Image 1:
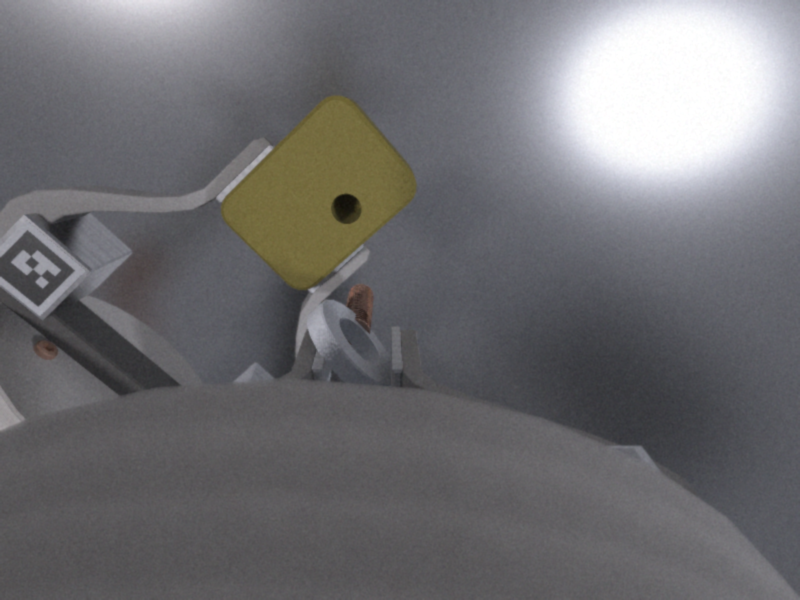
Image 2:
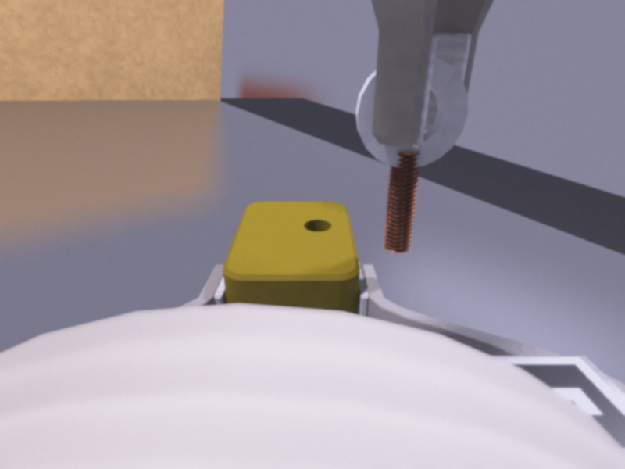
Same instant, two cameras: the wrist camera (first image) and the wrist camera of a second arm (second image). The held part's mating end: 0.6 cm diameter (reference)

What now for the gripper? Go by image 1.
Move the held part 7.6 mm to the left and 19.1 mm toward the viewer. Then guide it straight in.
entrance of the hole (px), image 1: (346, 209)
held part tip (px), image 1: (361, 295)
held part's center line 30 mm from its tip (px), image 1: (352, 350)
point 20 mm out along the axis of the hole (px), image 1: (338, 228)
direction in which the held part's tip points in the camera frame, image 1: [-0.01, -0.35, 0.94]
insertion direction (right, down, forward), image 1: [-0.02, -0.36, 0.93]
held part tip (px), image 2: (396, 247)
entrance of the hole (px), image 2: (317, 225)
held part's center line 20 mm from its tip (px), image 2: (405, 158)
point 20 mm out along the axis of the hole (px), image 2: (318, 144)
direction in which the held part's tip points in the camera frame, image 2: [0.01, 0.89, 0.46]
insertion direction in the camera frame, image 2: [0.00, 0.89, 0.46]
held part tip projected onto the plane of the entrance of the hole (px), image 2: (396, 248)
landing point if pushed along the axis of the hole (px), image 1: (361, 294)
